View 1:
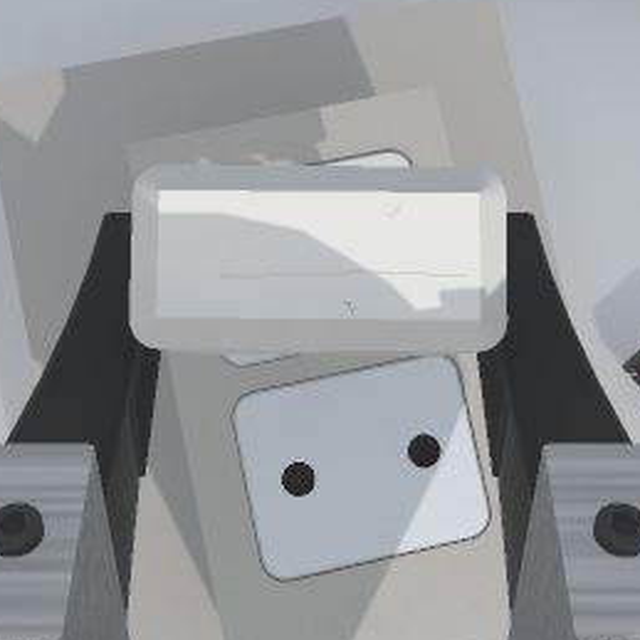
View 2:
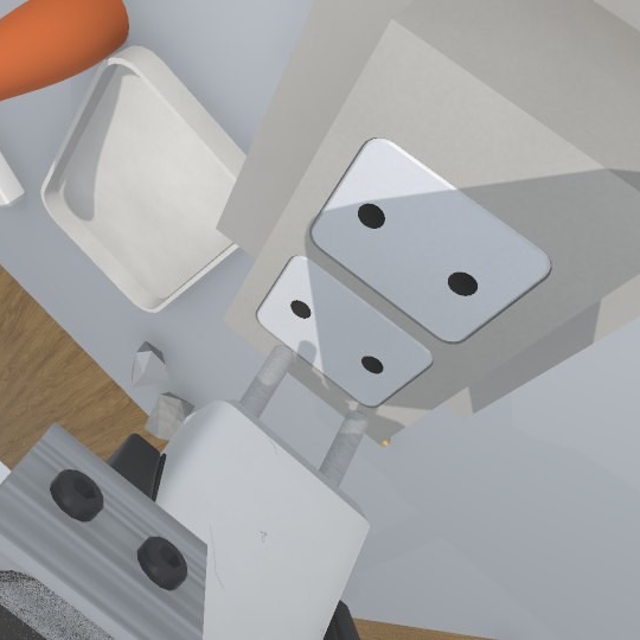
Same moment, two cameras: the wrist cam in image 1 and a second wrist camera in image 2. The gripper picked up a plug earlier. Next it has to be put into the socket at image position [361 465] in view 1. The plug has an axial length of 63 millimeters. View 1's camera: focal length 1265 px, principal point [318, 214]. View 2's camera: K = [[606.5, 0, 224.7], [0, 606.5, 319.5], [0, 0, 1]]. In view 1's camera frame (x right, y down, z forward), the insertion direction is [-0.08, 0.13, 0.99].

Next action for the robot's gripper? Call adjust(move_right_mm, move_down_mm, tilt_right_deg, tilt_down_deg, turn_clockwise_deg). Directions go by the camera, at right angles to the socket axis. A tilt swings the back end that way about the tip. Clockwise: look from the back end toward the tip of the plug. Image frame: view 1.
adjust(7.7, 23.7, 5, -1, -13)
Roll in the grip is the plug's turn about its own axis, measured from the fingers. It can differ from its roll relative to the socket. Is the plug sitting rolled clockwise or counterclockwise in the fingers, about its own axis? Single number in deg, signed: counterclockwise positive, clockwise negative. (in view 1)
0
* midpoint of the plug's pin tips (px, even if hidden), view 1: [318, 295]
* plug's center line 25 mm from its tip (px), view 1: [318, 283]
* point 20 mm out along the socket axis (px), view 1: [379, 474]
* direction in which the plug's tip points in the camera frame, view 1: [0.00, 0.12, 0.99]
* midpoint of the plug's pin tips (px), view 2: [322, 384]
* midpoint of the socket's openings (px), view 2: [416, 249]
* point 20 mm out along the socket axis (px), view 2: [365, 323]
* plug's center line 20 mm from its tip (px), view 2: [274, 470]
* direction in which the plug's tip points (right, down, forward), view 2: [0.49, -0.67, 0.56]
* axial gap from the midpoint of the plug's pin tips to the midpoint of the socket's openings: 16.5 mm
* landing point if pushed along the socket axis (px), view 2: [360, 329]
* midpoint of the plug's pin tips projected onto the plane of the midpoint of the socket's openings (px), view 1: [309, 303]
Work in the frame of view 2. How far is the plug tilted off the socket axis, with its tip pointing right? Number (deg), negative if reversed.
-5
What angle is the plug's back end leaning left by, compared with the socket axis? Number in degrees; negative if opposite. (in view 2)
-5
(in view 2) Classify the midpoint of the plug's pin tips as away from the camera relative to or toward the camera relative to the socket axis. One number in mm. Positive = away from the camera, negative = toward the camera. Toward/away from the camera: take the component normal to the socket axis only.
25.0
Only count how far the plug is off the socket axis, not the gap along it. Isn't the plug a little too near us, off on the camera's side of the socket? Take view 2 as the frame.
No
